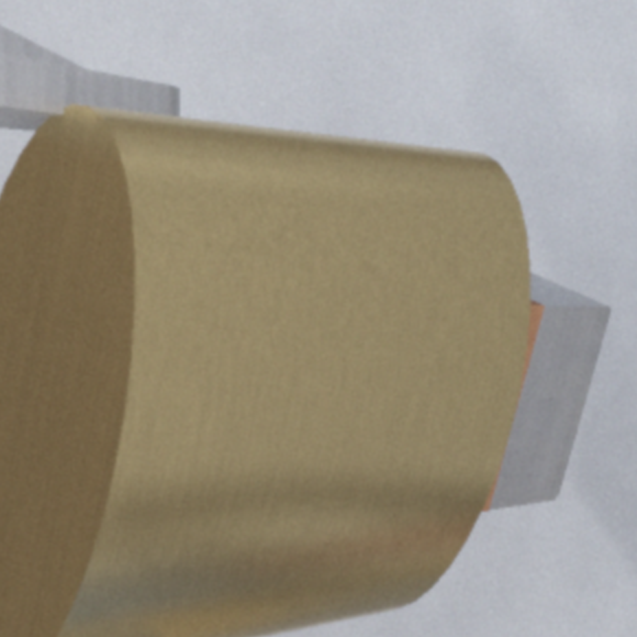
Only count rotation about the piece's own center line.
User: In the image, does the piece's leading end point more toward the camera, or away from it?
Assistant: Away

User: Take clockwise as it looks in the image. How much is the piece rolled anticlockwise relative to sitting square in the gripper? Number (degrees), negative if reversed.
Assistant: -19
